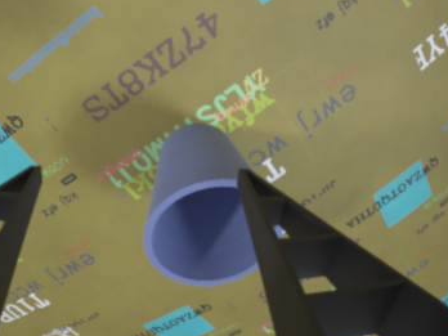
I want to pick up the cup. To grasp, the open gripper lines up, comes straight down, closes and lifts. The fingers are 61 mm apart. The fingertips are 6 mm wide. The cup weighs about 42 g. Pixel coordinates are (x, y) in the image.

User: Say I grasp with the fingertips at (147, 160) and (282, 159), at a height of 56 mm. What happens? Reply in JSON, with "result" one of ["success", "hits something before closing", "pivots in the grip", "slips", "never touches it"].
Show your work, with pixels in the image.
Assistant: Way in: clear.
The fingers overlap it by 17 mm from their tips.
They meet a corner or a slope.
That's too steep for friction to hold.
Answer: {"result": "slips"}
